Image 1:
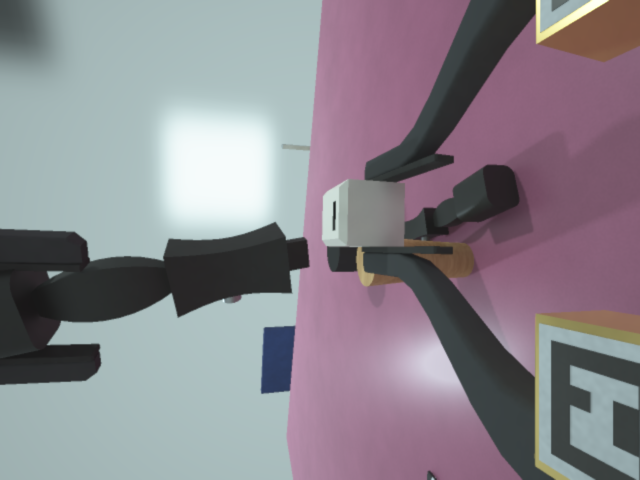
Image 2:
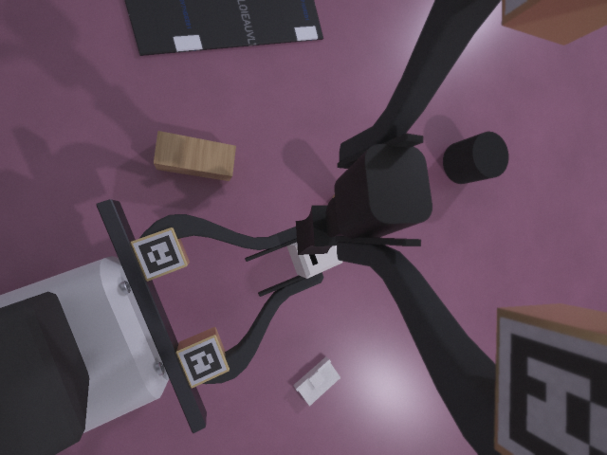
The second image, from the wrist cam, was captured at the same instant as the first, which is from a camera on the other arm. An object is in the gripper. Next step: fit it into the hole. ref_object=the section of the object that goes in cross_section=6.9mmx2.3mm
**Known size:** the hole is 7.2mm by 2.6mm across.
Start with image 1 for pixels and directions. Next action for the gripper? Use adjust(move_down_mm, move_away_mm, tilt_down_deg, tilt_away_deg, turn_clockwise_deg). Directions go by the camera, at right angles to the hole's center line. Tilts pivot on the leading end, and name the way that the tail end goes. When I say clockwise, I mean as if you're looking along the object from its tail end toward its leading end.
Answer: adjust(-8.8, 2.1, -11, 1, -19)

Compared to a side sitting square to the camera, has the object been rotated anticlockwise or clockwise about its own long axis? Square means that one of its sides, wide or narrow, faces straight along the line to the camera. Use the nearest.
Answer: Clockwise
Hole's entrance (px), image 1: (334, 215)
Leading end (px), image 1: (307, 251)
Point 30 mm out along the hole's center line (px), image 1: (205, 209)
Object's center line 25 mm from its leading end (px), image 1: (195, 272)
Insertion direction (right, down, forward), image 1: [0.97, 0.03, 0.25]
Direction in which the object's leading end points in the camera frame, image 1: [0.95, -0.17, 0.25]
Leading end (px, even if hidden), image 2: (307, 239)
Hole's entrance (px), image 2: (312, 256)
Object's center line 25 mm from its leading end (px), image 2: (326, 228)
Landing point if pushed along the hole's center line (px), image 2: (302, 239)
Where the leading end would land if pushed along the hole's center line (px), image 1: (335, 252)

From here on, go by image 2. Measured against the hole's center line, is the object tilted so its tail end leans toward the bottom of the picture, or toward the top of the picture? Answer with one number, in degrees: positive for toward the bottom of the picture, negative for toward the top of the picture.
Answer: -10

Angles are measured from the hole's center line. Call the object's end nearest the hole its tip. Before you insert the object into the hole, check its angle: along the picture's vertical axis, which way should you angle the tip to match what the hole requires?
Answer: Up
